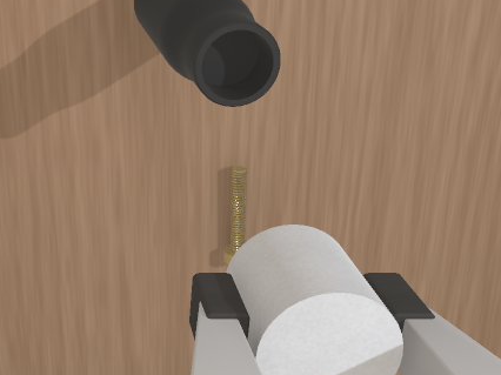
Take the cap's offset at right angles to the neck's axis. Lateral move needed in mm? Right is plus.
1.6 mm
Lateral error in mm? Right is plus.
-1.6 mm
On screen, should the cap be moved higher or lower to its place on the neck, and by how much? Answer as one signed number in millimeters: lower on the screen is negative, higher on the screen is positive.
+31.7 mm
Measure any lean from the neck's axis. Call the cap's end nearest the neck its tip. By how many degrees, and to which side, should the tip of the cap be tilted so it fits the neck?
3° to the left
